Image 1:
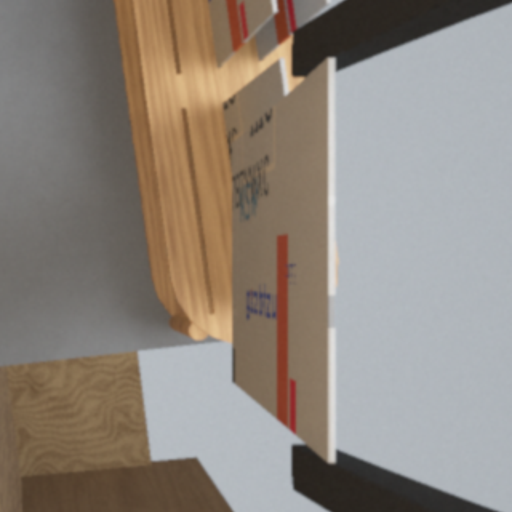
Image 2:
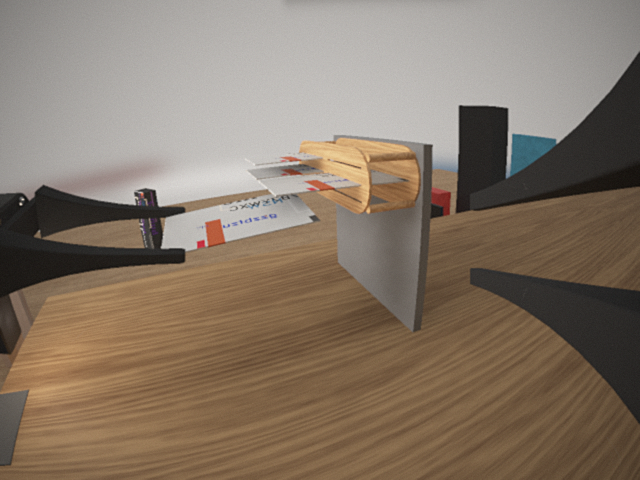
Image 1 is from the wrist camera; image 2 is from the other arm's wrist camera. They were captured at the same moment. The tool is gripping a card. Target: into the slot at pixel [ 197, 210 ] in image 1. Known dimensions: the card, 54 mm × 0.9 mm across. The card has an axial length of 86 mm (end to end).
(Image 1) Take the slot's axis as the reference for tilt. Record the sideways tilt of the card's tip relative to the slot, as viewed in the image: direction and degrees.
Right, 4.5°
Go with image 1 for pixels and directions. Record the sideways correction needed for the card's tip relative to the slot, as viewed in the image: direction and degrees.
Left, 4.5°
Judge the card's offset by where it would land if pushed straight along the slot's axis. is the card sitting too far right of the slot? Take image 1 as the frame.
yes
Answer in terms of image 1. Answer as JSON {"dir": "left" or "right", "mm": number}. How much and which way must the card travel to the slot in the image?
{"dir": "left", "mm": 2.0}
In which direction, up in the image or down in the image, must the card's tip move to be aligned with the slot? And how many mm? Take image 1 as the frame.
13.6 mm up
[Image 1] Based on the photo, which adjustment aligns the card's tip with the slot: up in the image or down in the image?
Up
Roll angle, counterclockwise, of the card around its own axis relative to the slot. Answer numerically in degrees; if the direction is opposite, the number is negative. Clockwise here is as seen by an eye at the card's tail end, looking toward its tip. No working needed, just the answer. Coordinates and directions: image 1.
-7.5
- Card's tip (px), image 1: (234, 262)
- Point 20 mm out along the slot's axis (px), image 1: (214, 206)
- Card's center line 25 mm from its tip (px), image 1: (253, 262)
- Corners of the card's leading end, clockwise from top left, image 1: (231, 149), (236, 149), (236, 375), (232, 375)
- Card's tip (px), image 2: (305, 203)
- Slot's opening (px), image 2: (343, 194)
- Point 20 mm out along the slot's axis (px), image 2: (315, 197)
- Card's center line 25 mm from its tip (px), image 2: (264, 212)
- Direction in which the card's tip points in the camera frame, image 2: [0.94, -0.23, 0.27]
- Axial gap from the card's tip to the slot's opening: 31.3 mm
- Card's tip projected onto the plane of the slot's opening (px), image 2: (352, 197)
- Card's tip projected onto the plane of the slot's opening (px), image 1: (205, 262)
